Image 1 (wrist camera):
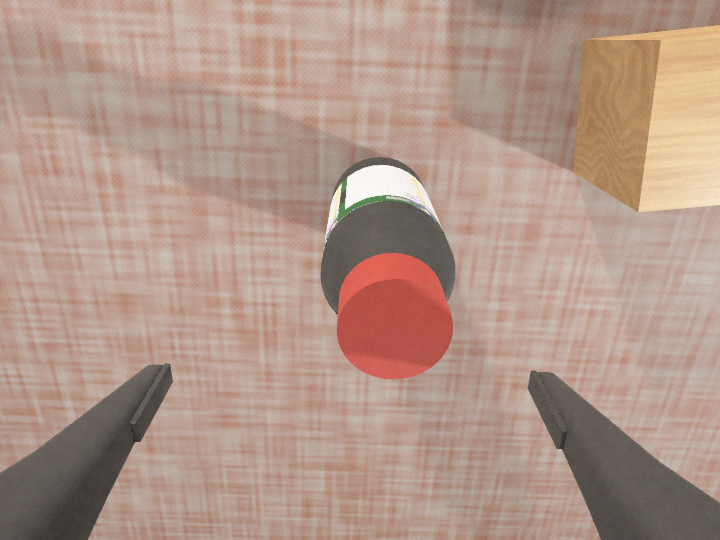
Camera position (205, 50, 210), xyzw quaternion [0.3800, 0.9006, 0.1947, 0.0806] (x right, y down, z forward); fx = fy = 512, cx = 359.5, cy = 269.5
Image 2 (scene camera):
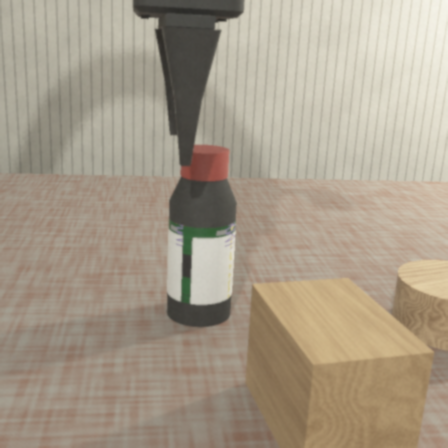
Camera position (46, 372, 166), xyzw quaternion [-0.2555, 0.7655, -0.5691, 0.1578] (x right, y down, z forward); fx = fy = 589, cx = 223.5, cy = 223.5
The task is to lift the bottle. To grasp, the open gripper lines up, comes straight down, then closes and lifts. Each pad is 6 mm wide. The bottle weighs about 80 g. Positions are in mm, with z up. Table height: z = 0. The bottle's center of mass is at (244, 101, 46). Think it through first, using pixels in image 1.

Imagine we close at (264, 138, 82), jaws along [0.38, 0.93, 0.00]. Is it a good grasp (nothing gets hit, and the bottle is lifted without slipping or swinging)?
Open fingertips: (372, 284) and (474, 502)
Their height above the table: 82 mm
Way in: a finger hits the bottle at (363, 326).
Answer: No
